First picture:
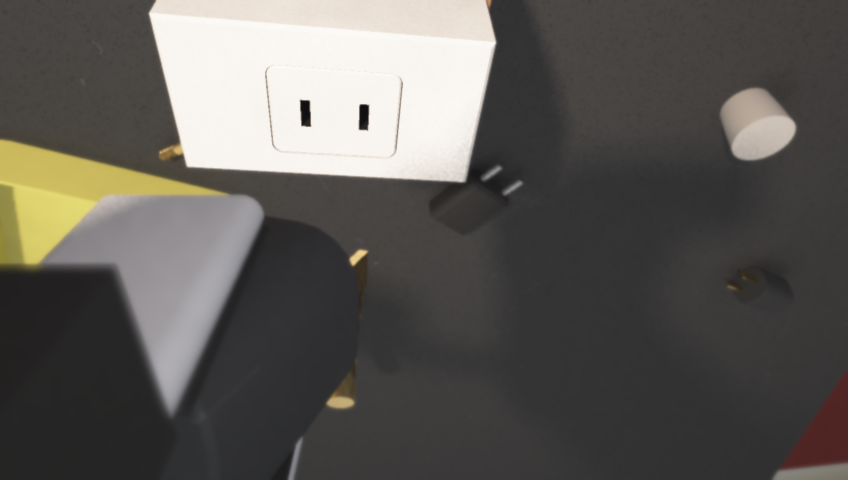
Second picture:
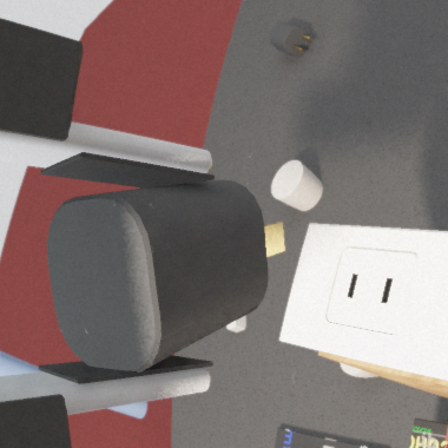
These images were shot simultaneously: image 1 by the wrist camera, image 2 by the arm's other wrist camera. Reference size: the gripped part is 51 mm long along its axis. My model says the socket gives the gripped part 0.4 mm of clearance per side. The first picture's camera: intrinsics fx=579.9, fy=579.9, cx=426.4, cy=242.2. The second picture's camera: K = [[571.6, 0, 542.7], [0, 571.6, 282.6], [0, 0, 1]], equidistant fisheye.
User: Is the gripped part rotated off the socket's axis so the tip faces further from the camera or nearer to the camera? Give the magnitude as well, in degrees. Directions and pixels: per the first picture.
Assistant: Further, 24 deg
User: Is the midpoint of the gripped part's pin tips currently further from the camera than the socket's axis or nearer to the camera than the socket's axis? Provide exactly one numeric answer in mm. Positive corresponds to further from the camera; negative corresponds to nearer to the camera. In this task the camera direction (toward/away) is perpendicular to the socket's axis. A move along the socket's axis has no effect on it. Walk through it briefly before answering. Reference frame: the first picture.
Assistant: The first picture: tip at (330, 260), socket at (334, 115)
The second picture: tip at (257, 237), socket at (369, 288)
Let g be the gap along the axis, d the offset away from the first picture's camera, and s the offset to the right in the first picture
s ≈ 1.7 mm
In the first picture it looks 24.8 mm out along the axis: 0.59 g + 0.81 d - 0.01 s = 24.8
In the second picture it looks -0.8 mm across the axis (down is positive): -0.99 d + 0.11 s = -0.8
Solving: g = 40.7 mm, d = 1.0 mm
Answer: 1.0
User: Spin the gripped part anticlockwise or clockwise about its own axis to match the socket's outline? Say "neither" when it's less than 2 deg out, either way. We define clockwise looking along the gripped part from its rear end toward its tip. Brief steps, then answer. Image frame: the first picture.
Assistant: Across its tip, its midline runs from (293, 254) to (368, 267)
Matched to the socket, that would run from (293, 250) to (367, 271)
So it's rolled about 6° anticlockwise
Answer: Clockwise
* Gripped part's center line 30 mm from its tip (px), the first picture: (230, 346)
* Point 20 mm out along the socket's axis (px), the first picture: (328, 176)
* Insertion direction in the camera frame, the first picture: [-0.05, -0.74, 0.67]
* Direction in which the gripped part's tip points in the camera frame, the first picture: [0.28, -0.34, 0.90]
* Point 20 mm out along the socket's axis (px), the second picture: (321, 268)
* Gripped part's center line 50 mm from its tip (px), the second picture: (101, 284)
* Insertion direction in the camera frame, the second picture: [0.36, 0.26, 0.90]
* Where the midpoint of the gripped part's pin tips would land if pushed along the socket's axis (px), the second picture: (366, 283)
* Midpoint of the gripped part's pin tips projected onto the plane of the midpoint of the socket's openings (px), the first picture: (342, 120)
